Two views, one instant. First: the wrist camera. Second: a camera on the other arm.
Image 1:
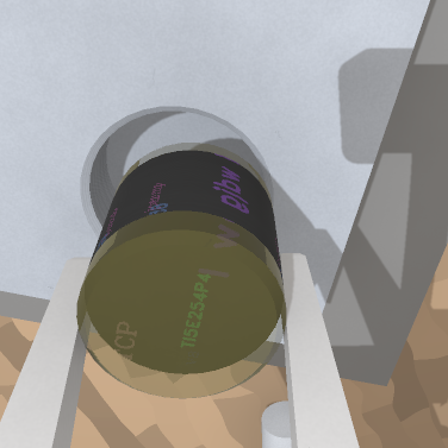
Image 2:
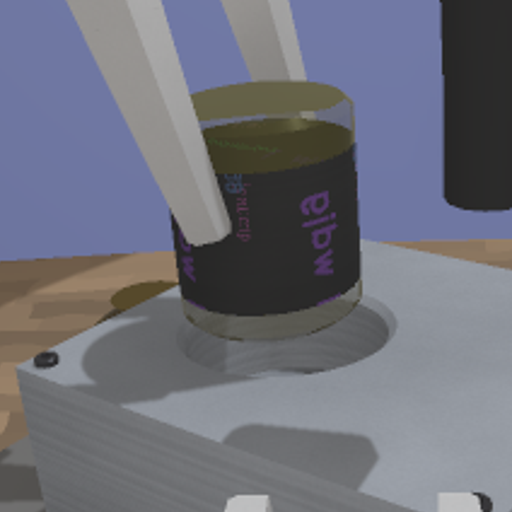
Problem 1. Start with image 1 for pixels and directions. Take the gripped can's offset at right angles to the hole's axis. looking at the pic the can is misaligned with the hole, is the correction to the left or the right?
to the left

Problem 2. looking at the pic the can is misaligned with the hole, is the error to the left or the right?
to the right

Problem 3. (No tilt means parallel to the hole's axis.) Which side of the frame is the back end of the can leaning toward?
Right

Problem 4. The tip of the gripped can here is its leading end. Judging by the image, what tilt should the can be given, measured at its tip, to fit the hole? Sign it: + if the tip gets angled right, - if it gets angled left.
3°
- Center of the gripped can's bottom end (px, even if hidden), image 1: (194, 212)
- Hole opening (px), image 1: (177, 197)
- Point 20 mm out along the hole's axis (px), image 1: (167, 233)
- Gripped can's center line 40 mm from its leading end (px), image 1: (184, 301)
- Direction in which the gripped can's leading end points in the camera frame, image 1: [-0.07, -0.44, 0.89]
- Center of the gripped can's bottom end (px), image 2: (272, 304)
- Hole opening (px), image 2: (286, 326)
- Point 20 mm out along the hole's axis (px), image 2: (281, 247)
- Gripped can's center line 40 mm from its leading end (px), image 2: (258, 137)
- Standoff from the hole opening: 7.9 mm
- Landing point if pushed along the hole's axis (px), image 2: (275, 335)
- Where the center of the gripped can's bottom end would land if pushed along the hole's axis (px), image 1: (197, 199)
